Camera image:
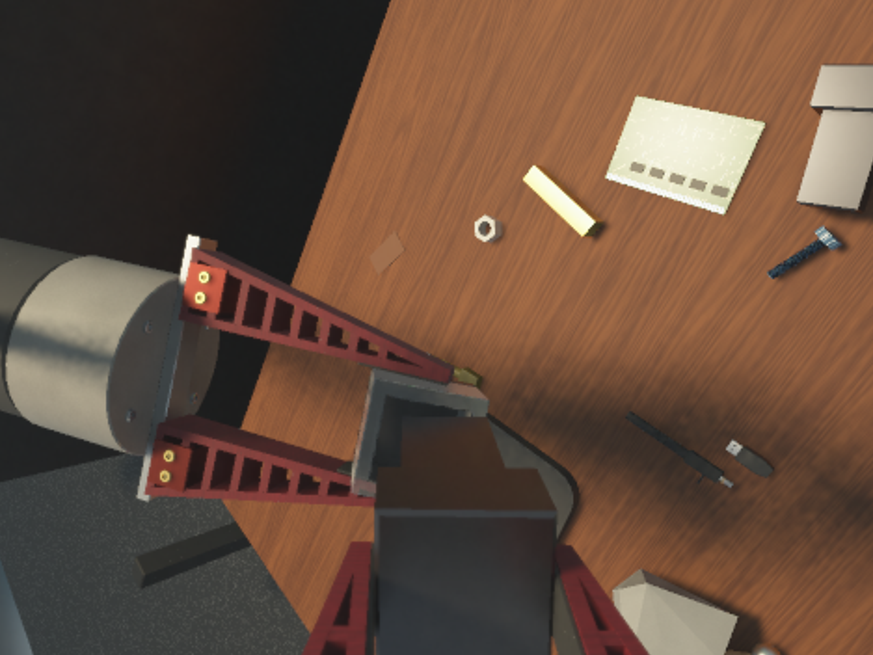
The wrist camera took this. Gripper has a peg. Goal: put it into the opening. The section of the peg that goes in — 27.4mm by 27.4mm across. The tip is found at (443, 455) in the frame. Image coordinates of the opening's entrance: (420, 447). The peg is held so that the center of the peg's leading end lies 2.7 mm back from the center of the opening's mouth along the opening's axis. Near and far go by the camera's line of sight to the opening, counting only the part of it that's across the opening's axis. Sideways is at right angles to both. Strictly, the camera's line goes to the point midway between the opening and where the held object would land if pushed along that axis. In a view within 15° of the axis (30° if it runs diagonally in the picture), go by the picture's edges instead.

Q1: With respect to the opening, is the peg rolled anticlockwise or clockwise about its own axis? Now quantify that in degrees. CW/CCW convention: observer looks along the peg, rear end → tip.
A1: anticlockwise, 12°

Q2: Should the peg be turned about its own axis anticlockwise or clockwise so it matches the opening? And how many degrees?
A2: clockwise, 12°

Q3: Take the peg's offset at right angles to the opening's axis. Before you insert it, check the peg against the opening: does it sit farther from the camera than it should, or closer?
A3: Farther

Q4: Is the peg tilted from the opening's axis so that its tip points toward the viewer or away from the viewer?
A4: toward

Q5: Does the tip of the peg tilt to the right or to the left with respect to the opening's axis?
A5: right
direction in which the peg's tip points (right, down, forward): [0.04, -0.16, 0.99]
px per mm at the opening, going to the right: 3.0
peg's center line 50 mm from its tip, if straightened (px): (472, 515)
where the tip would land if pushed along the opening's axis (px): (442, 452)
